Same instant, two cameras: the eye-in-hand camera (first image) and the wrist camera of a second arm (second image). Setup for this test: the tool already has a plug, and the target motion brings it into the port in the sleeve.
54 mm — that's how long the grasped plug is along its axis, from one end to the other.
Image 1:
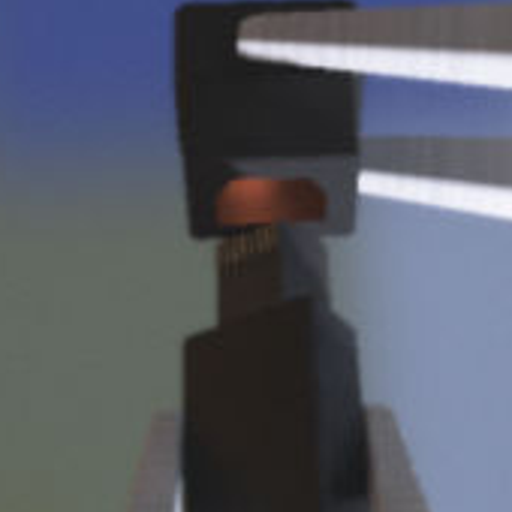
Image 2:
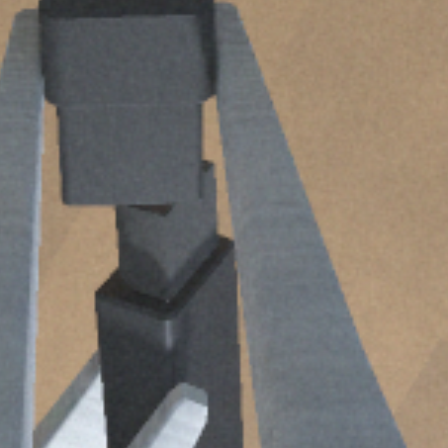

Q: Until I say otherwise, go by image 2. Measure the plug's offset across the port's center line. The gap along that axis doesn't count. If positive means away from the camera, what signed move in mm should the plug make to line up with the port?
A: -1 mm

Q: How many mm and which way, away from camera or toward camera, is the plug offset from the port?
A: 1 mm away from the camera.

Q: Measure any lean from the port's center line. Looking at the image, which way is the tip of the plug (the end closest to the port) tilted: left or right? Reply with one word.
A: left

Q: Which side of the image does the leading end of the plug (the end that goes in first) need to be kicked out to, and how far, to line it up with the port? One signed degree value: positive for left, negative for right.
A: -2.0°

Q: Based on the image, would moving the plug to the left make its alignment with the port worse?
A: No

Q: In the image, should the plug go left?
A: Yes
